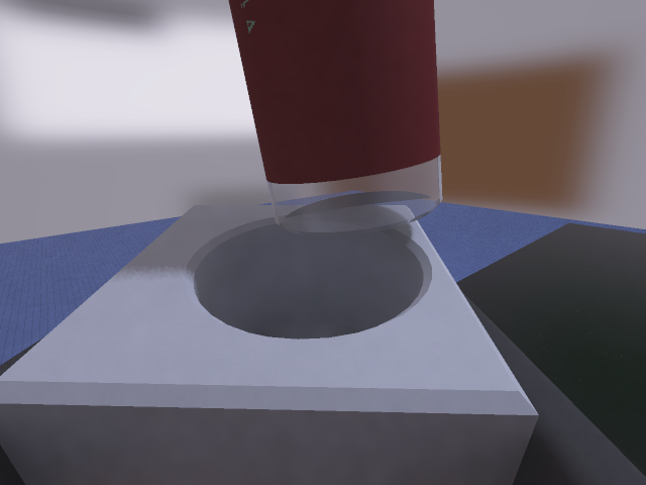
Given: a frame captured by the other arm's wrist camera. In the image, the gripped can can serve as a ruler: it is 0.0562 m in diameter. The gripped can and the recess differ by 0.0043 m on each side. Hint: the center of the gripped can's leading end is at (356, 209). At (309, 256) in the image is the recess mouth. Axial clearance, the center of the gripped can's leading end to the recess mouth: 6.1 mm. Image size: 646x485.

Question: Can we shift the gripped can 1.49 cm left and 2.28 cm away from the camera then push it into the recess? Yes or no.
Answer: No. That move goes the wrong way. Tilt the gripped can's back end 9° right and 6° towards the camera, pivoting on its leading end. Shift the gripped can 1.49 cm left and 2.28 cm towards the camera. Then push it straight in.

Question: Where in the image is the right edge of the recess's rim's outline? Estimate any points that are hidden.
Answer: (421, 257)

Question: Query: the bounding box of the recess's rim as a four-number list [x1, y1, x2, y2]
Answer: [192, 215, 423, 331]

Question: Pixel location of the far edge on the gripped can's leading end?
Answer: (353, 193)

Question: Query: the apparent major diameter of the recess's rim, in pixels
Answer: 232

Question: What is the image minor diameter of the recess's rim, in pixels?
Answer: 116

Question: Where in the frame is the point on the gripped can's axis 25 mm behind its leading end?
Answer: (346, 135)

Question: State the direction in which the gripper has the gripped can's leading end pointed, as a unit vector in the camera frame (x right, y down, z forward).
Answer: [0.16, 0.94, 0.31]

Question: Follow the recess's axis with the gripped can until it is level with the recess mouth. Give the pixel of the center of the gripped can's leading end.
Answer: (355, 225)

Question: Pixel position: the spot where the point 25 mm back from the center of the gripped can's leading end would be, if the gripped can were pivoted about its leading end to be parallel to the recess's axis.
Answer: (359, 135)
